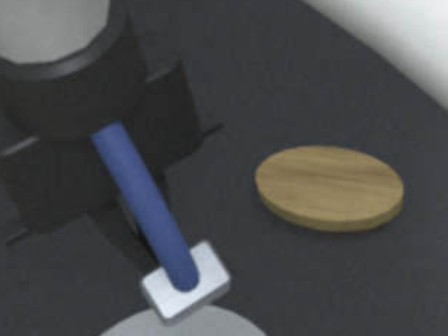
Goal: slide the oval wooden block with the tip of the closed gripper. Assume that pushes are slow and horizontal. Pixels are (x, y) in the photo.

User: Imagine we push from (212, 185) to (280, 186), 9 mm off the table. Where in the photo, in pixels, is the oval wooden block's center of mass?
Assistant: (329, 187)

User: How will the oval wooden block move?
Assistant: It slides along with almost no turn.
